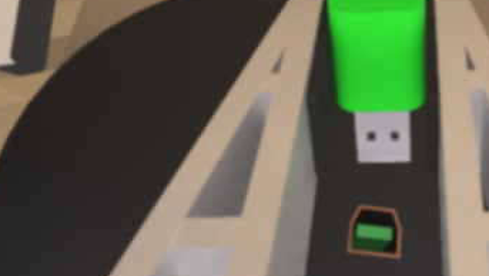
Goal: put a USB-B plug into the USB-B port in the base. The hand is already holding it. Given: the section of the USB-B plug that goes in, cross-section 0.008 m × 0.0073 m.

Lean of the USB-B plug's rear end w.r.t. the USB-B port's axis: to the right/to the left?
left

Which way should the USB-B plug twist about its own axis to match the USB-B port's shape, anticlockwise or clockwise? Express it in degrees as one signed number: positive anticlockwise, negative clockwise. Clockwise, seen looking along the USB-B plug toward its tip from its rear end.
0

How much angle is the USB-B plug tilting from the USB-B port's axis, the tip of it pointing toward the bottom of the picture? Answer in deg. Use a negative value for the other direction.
22

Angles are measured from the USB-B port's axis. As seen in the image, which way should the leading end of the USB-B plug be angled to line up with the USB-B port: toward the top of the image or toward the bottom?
top

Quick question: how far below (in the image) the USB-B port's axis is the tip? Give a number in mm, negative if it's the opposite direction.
-5.5

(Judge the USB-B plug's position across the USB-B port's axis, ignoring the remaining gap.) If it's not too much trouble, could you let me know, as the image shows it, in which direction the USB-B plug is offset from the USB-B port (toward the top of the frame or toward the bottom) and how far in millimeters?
Toward the top of the frame, 5.5 mm

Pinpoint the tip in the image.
(385, 146)

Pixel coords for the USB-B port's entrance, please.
(375, 230)

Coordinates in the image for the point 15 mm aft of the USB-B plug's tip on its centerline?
(381, 72)

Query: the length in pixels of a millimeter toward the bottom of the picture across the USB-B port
5.4

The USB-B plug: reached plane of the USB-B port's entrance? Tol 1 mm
no

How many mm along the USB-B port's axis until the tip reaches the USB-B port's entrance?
24.8 mm

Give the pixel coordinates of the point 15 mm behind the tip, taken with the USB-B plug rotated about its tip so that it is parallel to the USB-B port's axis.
(409, 105)

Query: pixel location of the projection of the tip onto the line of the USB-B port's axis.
(410, 182)
